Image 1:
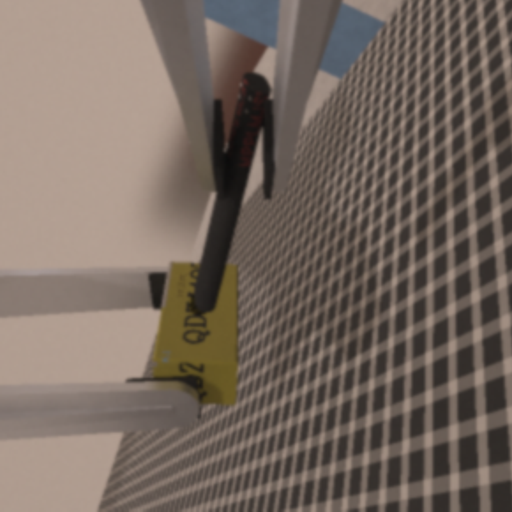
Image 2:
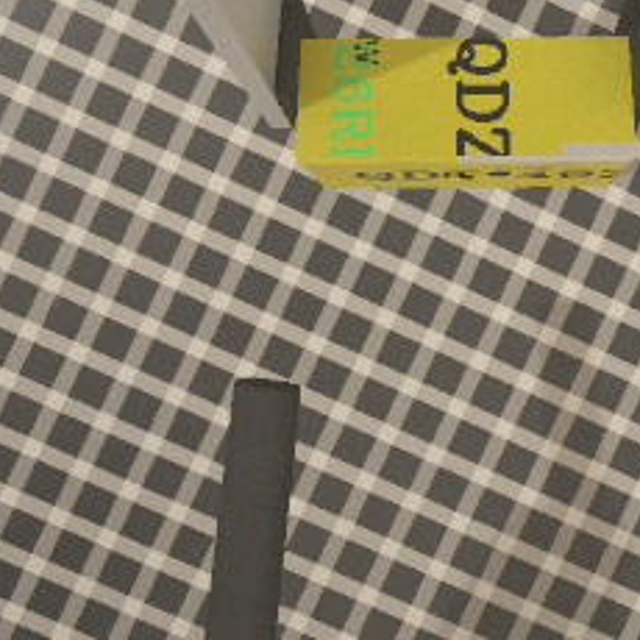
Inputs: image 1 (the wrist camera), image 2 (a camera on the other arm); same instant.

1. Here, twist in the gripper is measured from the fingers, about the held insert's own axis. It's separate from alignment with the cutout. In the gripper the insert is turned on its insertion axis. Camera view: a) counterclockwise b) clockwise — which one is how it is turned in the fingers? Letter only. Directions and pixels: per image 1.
a
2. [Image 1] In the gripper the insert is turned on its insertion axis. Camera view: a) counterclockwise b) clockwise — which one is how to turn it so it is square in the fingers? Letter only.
b
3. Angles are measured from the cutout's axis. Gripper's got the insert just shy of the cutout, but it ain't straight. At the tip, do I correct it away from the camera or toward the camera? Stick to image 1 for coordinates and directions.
Toward
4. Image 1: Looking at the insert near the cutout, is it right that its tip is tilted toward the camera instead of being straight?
No
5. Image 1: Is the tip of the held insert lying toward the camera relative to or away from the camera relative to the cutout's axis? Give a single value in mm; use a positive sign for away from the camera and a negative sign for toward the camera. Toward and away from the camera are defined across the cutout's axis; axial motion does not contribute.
-30
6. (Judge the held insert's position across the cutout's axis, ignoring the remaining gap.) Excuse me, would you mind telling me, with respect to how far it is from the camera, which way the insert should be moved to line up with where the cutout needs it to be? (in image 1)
Farther from the camera
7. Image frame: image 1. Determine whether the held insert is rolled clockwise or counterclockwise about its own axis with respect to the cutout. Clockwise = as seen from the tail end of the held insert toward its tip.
counterclockwise
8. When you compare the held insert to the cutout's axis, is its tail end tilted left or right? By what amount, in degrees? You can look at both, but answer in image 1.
8° right
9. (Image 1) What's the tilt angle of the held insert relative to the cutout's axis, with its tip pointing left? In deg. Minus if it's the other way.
8
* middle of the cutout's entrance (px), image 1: [199, 303]
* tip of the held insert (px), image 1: [204, 299]
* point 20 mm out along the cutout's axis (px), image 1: [201, 255]
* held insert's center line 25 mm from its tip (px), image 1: [221, 231]
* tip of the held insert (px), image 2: [267, 383]
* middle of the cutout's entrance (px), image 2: [476, 175]
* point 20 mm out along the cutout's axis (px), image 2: [478, 317]
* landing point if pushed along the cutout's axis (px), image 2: [279, 179]
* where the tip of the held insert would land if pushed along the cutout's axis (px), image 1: [201, 375]
